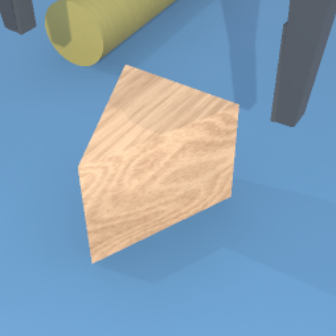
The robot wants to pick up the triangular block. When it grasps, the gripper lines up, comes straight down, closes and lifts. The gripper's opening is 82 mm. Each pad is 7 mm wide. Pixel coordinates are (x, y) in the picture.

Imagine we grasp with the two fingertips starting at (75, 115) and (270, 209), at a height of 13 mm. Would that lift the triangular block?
Yes.
